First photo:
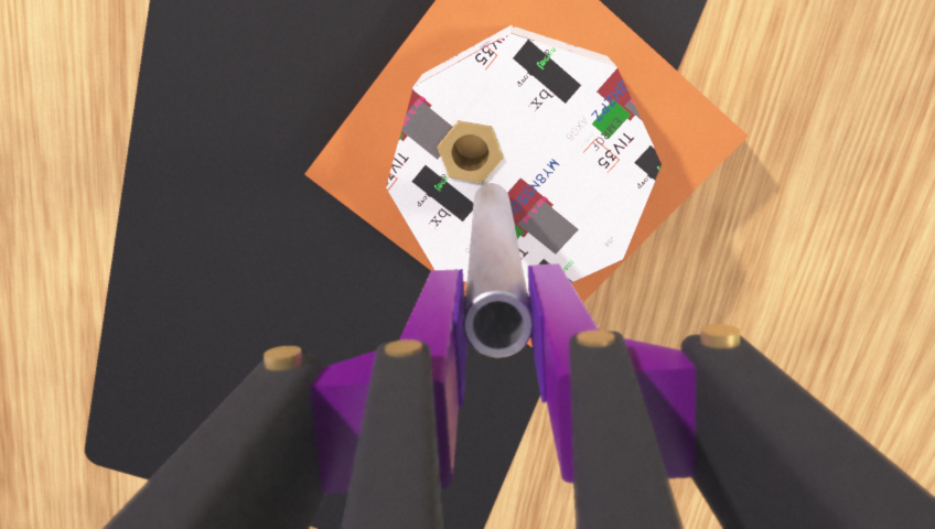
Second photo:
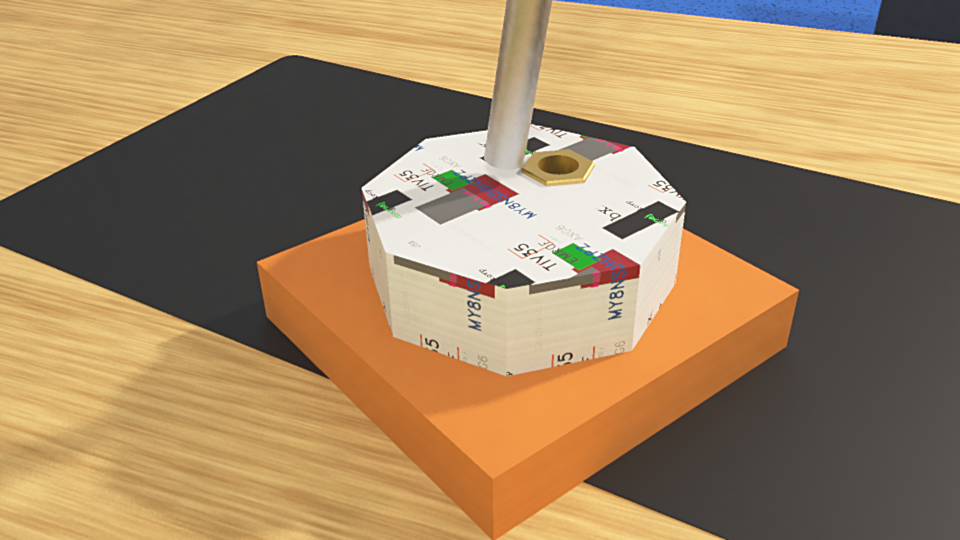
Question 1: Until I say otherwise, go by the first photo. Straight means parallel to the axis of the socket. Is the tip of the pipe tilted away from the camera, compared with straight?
Yes
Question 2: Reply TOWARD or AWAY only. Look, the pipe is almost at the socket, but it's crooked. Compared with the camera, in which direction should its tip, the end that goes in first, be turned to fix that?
TOWARD
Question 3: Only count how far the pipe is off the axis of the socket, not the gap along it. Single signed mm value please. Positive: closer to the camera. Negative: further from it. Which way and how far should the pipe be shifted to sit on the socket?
14.5
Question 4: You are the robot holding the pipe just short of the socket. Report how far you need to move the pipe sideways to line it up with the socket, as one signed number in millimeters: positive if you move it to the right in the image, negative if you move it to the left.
-9.4 mm
